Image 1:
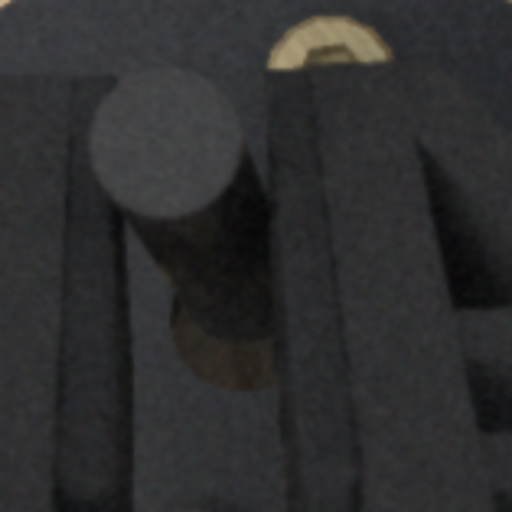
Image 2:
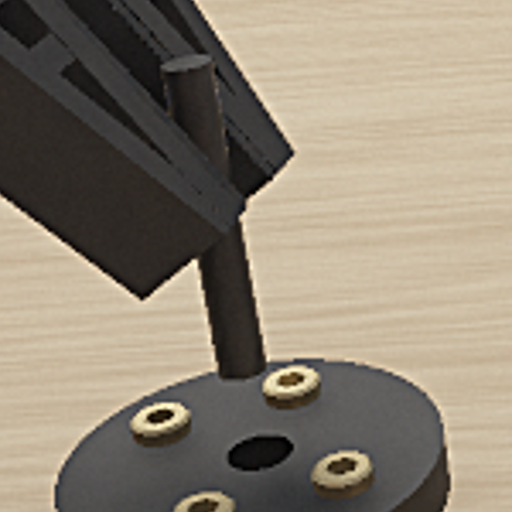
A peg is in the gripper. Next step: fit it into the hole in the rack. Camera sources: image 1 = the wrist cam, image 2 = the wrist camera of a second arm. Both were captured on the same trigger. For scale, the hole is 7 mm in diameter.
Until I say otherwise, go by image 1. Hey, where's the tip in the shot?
[240, 287]
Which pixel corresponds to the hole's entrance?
[243, 319]
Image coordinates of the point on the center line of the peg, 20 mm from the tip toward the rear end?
[200, 210]
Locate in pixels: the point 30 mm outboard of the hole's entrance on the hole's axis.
[247, 154]
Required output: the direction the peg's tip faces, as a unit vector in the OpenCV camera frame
[0.03, 0.09, 1.00]
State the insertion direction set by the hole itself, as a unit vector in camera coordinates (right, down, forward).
[-0.05, 0.16, 0.99]
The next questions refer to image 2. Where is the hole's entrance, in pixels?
[259, 452]
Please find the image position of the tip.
[243, 370]
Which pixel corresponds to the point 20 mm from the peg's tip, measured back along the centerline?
[209, 188]
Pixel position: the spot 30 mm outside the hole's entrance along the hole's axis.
[218, 190]
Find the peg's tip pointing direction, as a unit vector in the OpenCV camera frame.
[0.13, 0.97, 0.21]
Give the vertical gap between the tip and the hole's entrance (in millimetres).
9.5
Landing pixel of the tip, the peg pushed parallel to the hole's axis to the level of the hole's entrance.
[255, 451]
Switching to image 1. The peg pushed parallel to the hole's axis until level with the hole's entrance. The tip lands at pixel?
[239, 330]
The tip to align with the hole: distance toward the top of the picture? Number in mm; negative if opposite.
0.6
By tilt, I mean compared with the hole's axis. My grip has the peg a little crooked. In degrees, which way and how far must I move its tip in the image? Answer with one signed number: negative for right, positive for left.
4°
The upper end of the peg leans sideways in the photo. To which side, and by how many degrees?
Left, 4°
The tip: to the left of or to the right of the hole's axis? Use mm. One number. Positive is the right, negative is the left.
-0.2
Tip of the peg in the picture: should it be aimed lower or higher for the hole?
lower
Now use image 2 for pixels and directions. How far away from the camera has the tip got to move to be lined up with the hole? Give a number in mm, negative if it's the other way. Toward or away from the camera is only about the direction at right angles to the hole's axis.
-0.4
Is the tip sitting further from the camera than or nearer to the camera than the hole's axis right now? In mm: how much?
0.4 mm further
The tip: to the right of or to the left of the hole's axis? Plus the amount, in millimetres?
0.4 mm left
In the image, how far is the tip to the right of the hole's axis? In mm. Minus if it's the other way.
-0.4
